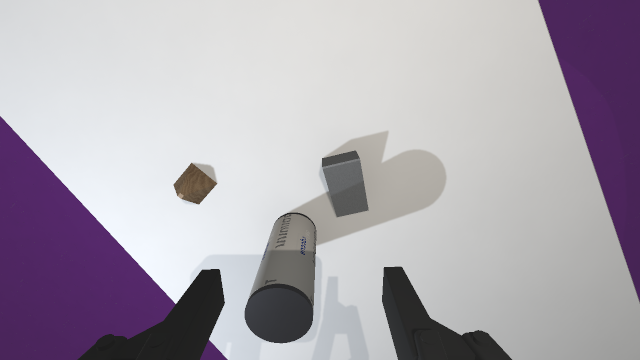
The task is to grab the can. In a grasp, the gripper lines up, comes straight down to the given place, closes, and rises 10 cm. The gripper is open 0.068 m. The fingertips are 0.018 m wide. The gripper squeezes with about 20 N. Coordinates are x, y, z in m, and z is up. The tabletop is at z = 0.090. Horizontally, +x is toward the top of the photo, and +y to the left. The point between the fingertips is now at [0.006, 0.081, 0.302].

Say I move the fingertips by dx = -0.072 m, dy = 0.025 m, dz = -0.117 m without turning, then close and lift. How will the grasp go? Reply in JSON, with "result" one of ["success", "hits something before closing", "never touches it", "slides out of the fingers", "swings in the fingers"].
{"result": "success"}
